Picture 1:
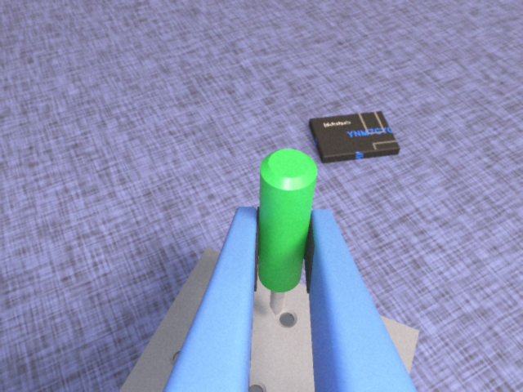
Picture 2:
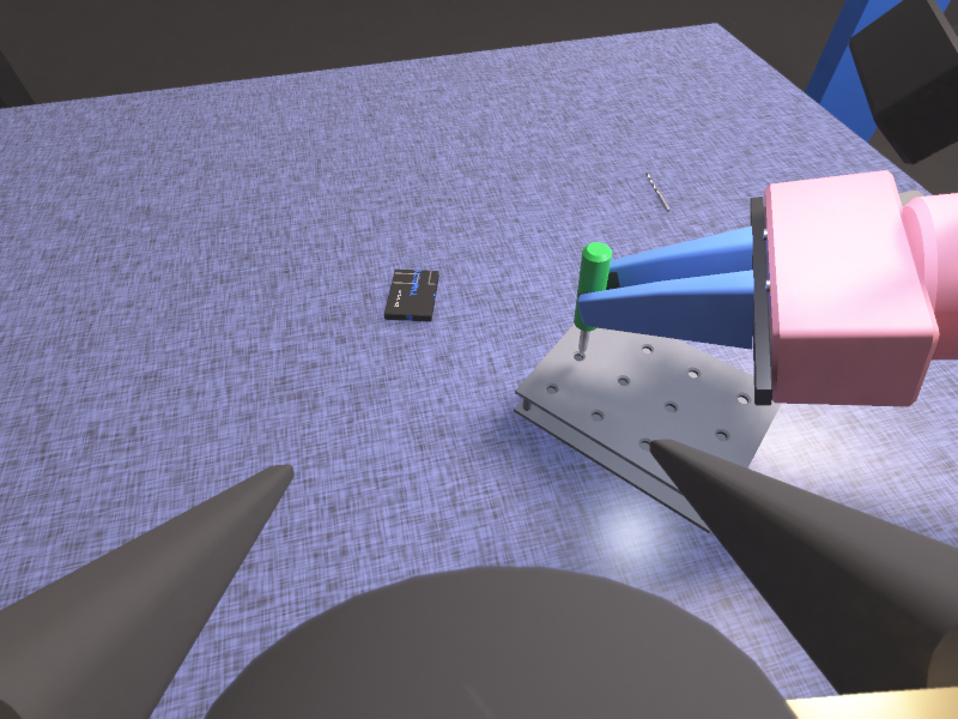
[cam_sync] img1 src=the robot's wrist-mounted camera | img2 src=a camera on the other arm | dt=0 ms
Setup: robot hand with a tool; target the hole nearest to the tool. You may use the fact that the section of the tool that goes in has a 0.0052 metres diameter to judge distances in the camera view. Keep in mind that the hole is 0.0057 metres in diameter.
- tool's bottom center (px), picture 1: (276,314)
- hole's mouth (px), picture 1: (286,318)
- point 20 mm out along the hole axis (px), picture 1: (290,294)
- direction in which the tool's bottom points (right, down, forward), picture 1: [-0.01, 0.65, 0.76]
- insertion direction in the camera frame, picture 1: [-0.02, 0.63, 0.78]
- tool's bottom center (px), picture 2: (581,355)
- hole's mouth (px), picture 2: (578,356)
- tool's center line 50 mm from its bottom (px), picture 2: (590,293)
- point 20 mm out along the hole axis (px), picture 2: (583,334)
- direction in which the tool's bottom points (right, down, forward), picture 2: [0.05, 0.63, 0.78]
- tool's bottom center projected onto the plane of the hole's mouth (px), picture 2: (580,362)
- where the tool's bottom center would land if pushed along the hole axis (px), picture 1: (275,321)

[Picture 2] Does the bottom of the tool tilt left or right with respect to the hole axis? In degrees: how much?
right, 2 deg

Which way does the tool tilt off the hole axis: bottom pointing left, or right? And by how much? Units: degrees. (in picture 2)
right, 2 deg

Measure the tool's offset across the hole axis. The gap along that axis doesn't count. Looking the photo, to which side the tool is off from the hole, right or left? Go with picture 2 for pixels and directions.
Right

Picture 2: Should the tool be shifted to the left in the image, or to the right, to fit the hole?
It should be shifted to the left.

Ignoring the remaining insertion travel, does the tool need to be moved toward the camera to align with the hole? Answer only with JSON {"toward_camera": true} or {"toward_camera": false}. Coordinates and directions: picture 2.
{"toward_camera": false}
